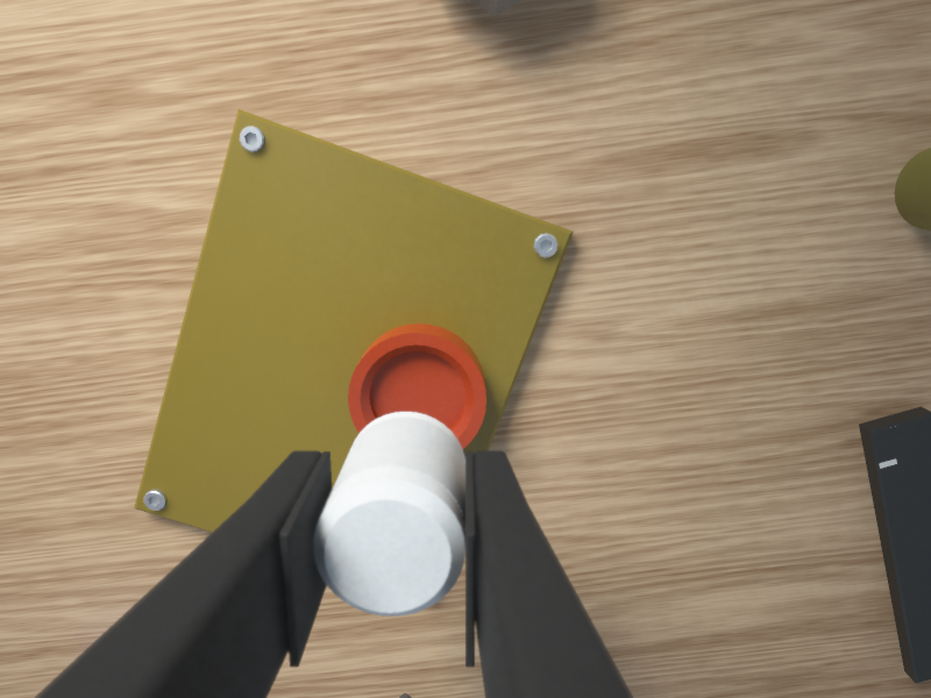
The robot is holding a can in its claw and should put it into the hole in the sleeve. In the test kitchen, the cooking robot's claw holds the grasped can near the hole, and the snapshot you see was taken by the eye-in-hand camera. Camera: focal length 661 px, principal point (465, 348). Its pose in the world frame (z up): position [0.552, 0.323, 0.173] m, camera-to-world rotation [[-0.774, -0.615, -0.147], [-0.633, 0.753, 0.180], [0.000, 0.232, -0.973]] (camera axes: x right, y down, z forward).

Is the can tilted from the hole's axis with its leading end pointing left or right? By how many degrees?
right, 0.1°
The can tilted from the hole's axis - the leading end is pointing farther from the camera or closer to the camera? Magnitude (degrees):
closer, 0.4°
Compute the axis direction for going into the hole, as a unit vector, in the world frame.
[0.00, 0.00, -1.00]
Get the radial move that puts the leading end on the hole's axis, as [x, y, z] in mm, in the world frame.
[0.8, 0.6, 0.0]
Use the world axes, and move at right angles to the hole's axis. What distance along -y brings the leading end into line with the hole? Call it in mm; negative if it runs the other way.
-0.6
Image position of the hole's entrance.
(417, 400)
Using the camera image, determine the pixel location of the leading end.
(408, 462)
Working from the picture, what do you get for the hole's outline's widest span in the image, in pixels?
98 px
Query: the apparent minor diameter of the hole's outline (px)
92 px
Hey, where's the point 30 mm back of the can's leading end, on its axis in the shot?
(389, 546)
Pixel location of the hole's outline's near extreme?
(427, 354)
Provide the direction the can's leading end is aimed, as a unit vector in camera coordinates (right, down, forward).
[0.00, -0.24, 0.97]
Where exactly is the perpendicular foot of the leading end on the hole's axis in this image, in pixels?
(402, 462)
